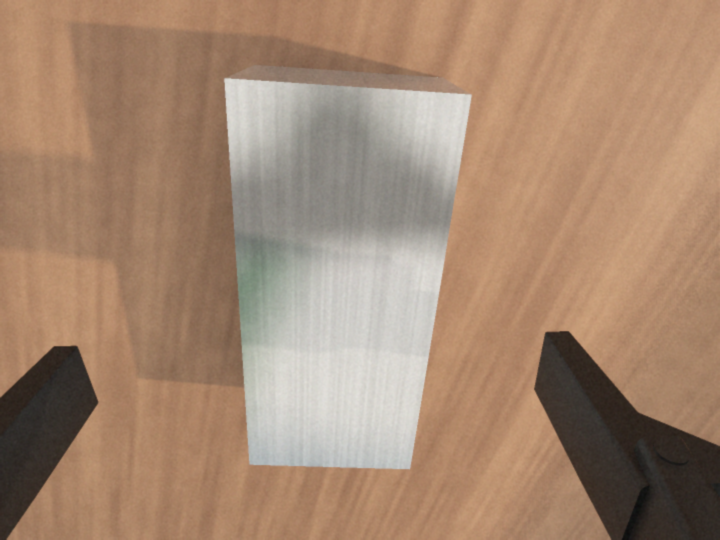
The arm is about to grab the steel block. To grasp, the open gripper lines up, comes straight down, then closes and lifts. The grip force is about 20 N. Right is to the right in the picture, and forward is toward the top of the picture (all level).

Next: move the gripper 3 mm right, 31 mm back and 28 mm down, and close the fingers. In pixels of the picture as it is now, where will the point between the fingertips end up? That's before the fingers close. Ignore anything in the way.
(335, 389)

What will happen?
It swings in the fingers, since they grip too far from its center of mass.
